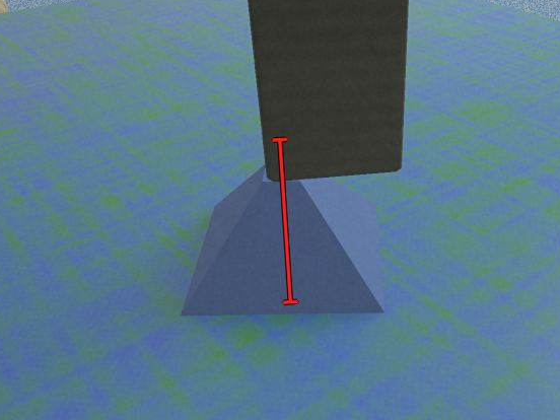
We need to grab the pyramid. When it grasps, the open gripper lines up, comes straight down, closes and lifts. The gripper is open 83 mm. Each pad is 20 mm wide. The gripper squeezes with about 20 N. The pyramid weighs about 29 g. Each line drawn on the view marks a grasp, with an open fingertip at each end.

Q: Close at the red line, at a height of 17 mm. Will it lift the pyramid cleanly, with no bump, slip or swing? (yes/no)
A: no
